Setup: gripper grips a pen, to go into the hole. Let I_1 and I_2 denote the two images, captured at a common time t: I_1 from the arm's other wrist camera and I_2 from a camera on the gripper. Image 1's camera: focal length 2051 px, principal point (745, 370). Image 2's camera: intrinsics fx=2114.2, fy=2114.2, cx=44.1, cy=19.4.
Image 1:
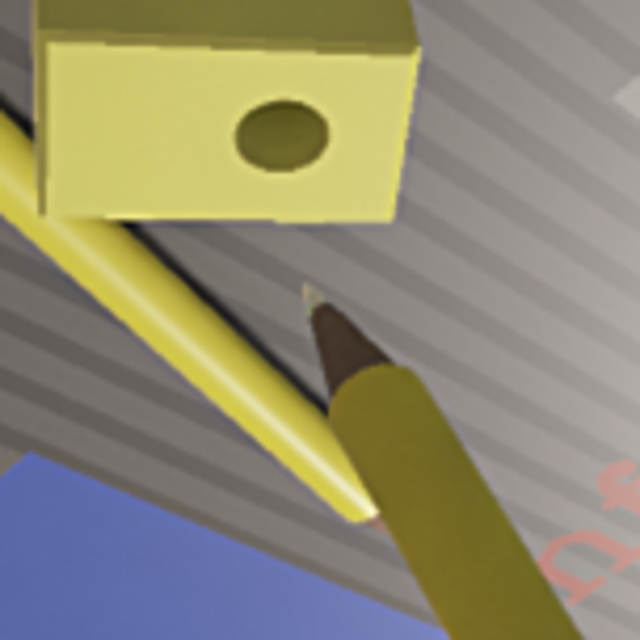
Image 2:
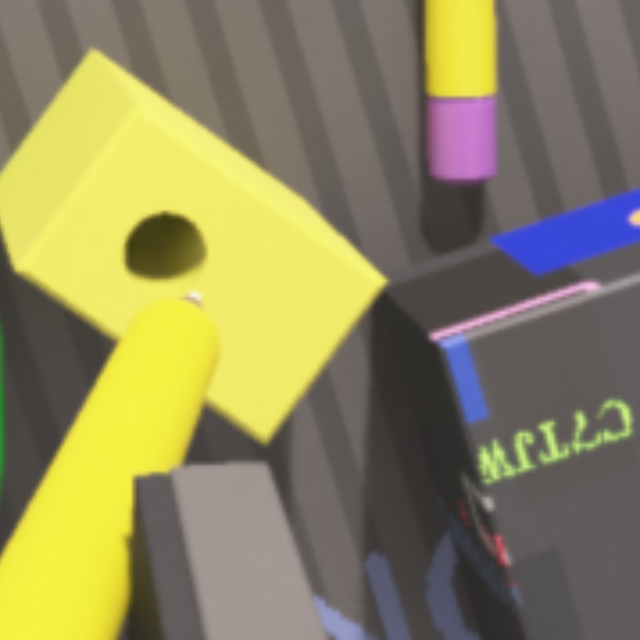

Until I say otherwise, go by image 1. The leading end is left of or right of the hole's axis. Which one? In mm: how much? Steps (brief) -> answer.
Leading end at (306, 286), hole at (282, 136)
Gap along the axis ≈ 18.7 mm
Pushed straight in, it lands at (284, 138)
Its miss has a component of 1.3 px right
Scale that way ≈ 11.68 px/mm
Offset = 1.3 / 11.68 = 0.1 mm
Answer: 0.1 mm right
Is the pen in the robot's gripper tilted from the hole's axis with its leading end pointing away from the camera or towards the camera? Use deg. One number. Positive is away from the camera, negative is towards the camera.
7
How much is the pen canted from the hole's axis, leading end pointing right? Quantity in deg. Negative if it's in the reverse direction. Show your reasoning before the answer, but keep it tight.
Leading end at (306, 286)
30 mm back along its center line: (444, 519)
If it were straight, that would be at (350, 575)
The difference has a component of 100.7 px right
At about 14.11 px/mm, that's 100.7 / 14.11 = 7.1 mm
Its tail end leans asin(7.1 / 30) = 14° that way, so its leading end points left
Answer: -14
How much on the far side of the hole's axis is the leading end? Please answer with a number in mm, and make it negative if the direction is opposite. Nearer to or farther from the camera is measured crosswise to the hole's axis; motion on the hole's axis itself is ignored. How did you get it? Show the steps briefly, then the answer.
Image 1: leading end at (306, 286), hole at (282, 136)
Image 2: leading end at (194, 297), hole at (165, 253)
Let g be the gap along the axis, d the offset away from image 1's camera, and s the offset to the right in image 1
s ≈ 0.1 mm
In image 1 it looks 12.3 mm out along the axis: 0.65 g + 0.76 d = 12.3
In image 2 it looks 0.1 mm across the axis (right is positive): 0.84 d - 0.54 s = 0.1
Solving: g = 18.7 mm, d = 0.2 mm
Answer: 0.2
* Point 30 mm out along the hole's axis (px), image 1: (320, 386)
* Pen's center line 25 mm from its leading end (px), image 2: (159, 375)
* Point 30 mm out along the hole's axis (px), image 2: (215, 333)
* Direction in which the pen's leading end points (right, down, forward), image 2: [0.18, -0.11, 0.98]
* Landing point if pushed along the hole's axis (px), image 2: (164, 251)
